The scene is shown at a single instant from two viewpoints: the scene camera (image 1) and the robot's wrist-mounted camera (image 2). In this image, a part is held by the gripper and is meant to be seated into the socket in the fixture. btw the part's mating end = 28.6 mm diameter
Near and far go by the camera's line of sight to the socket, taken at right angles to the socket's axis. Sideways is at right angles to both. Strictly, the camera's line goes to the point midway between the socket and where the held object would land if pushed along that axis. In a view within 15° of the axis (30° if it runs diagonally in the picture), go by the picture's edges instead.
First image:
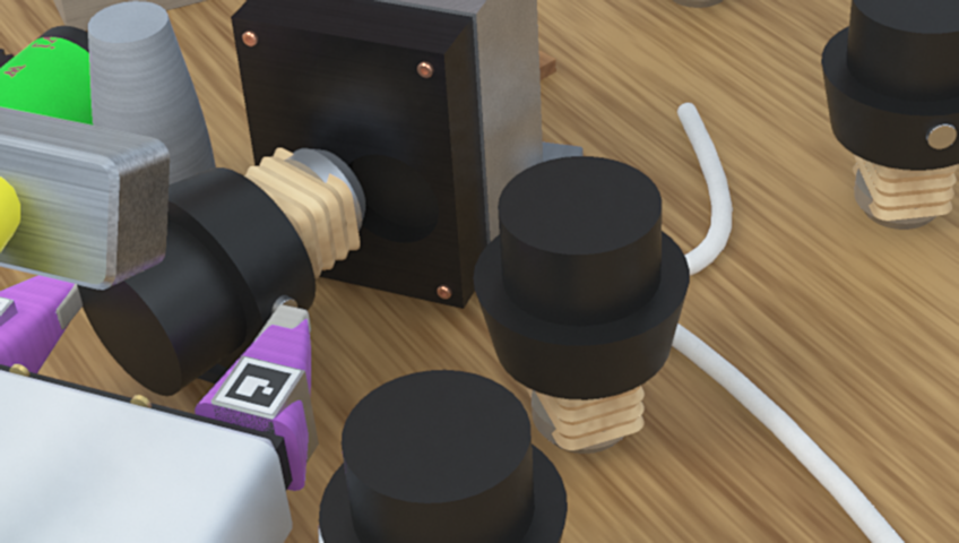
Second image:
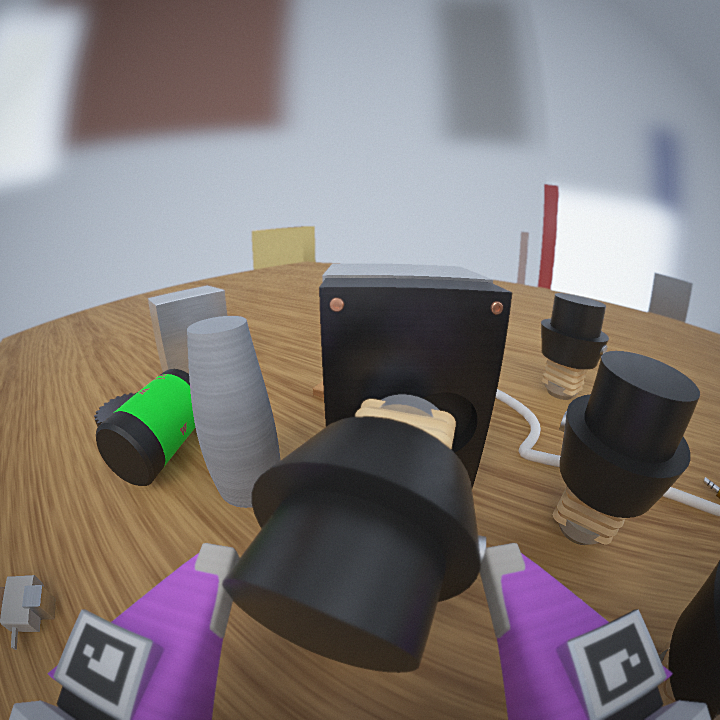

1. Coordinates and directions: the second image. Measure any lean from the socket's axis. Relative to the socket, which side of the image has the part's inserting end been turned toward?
Right
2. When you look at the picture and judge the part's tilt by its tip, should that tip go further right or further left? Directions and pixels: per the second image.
The tip should go further left.
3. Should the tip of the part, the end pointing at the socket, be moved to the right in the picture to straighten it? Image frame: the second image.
No
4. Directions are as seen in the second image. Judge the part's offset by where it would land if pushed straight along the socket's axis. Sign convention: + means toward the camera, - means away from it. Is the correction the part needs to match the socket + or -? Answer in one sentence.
The correction is -.
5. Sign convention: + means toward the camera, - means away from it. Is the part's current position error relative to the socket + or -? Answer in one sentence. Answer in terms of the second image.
The error is +.
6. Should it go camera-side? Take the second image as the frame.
No.
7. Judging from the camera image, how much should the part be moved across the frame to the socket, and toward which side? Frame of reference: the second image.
9.7 mm toward the right
